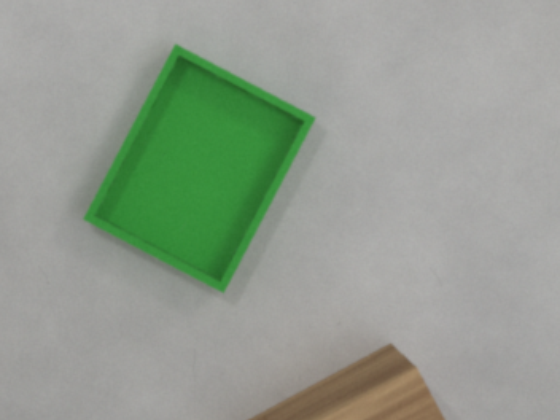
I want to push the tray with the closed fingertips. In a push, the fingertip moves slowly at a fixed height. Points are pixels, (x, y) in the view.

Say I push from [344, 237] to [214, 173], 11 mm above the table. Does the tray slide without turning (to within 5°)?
Yes
